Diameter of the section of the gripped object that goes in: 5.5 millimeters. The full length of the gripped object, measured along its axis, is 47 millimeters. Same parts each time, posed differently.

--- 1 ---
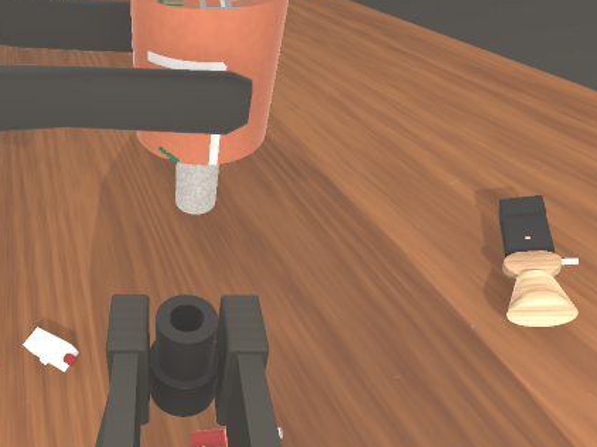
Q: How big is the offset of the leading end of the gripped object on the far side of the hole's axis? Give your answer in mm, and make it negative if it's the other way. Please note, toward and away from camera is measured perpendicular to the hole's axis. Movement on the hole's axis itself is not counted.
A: 0.0

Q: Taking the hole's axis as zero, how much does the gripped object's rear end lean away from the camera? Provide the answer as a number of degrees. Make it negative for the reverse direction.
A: -0.3

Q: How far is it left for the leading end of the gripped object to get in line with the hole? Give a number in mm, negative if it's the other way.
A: +0.1

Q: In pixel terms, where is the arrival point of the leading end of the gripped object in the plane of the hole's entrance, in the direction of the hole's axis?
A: (187, 317)

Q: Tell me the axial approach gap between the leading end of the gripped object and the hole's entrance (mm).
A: 26.0

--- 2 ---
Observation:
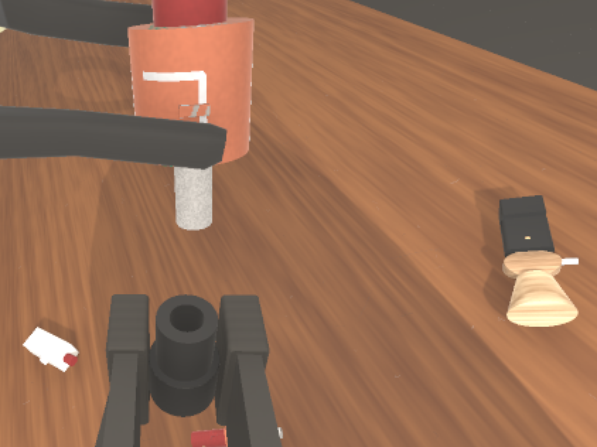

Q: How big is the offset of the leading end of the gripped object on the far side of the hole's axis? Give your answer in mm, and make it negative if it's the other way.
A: +3.3

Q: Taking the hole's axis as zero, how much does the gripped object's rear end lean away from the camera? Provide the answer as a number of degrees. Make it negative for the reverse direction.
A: +15.6

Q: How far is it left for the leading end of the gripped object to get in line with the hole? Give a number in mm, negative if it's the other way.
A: +0.1

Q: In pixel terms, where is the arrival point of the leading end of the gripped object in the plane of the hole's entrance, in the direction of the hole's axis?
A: (188, 303)

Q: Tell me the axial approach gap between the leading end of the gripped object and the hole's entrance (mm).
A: 19.5

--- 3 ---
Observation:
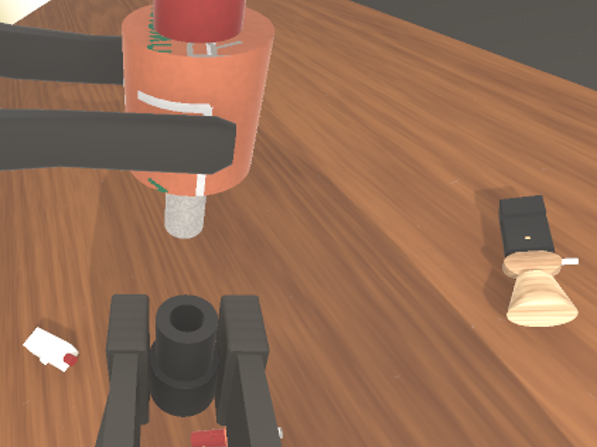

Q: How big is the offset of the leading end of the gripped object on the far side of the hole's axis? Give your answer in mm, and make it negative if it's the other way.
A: -0.7

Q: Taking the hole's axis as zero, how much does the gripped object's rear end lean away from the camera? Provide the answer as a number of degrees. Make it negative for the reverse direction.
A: -0.1

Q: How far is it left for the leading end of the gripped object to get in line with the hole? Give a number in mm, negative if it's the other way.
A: -1.4

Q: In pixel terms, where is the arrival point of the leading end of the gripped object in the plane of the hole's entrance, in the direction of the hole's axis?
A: (179, 320)

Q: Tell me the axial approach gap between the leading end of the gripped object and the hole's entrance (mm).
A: 22.1

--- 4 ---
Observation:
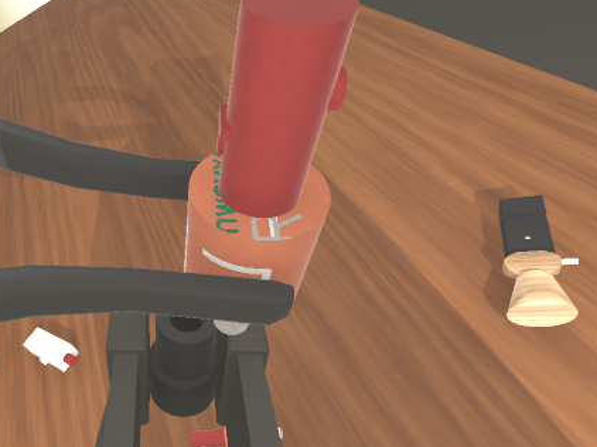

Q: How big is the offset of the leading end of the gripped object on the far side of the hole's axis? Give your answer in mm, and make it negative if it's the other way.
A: -5.9

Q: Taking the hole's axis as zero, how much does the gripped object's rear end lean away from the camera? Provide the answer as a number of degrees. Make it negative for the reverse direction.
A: -5.4

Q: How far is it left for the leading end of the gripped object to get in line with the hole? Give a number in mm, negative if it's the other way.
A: +7.3

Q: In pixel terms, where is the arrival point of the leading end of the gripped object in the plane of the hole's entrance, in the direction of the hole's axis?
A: (225, 350)

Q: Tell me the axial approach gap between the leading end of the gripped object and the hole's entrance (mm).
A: 8.1

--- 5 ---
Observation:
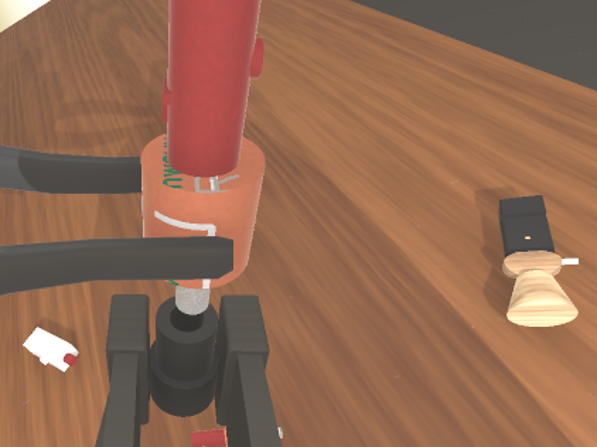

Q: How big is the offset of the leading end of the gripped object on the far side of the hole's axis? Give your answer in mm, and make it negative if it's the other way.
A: -1.9

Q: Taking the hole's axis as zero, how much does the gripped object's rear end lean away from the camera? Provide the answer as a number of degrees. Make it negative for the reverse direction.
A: +2.4

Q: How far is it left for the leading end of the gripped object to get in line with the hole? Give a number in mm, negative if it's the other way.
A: +0.7

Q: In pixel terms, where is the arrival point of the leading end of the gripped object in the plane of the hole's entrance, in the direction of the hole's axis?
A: (190, 326)

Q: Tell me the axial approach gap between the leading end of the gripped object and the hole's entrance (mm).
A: 6.5

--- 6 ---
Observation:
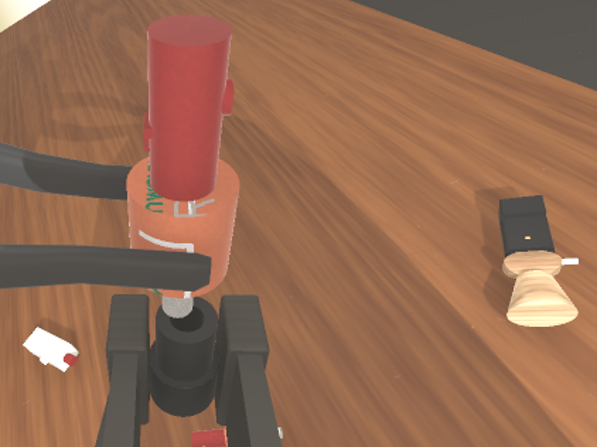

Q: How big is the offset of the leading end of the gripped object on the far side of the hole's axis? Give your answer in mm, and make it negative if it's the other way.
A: +1.7

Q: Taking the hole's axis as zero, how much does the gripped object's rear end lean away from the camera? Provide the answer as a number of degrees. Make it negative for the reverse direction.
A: 0.0

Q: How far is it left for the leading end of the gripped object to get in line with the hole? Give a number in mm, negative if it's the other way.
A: -1.8

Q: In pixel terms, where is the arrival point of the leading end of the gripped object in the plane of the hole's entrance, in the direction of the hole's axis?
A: (177, 310)

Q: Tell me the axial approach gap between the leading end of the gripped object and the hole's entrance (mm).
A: 1.0

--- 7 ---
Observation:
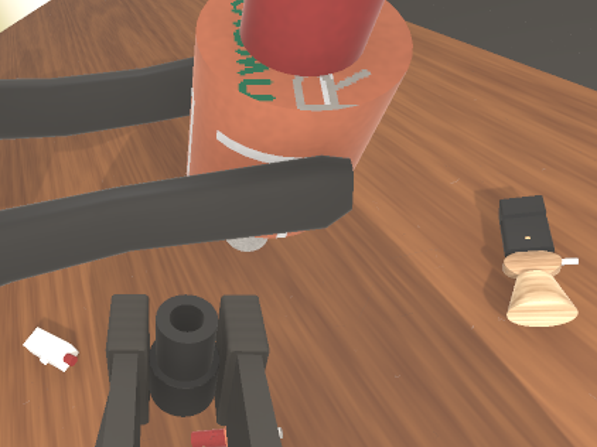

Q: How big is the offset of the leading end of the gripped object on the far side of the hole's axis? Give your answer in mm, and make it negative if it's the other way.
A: -7.8

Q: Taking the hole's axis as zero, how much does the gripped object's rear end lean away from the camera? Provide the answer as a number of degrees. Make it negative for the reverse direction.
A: -15.7

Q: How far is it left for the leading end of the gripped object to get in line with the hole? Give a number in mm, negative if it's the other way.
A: +7.1

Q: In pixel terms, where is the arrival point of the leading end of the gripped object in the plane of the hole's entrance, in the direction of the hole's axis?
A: (223, 359)

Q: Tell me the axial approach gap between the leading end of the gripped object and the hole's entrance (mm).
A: 28.0

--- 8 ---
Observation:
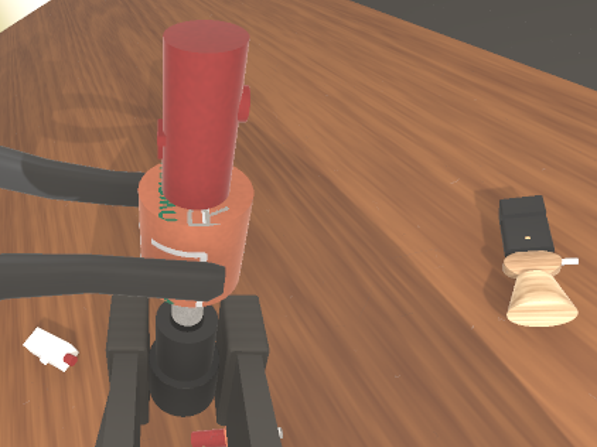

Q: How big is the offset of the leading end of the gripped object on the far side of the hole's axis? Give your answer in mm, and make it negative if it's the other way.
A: 0.0

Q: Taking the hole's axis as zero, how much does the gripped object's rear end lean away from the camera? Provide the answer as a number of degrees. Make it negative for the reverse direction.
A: 0.0

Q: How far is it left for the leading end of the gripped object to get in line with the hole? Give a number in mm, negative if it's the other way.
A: 0.0

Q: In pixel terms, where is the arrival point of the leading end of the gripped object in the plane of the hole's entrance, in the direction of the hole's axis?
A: (186, 317)

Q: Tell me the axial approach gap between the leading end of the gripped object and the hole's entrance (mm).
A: 1.0
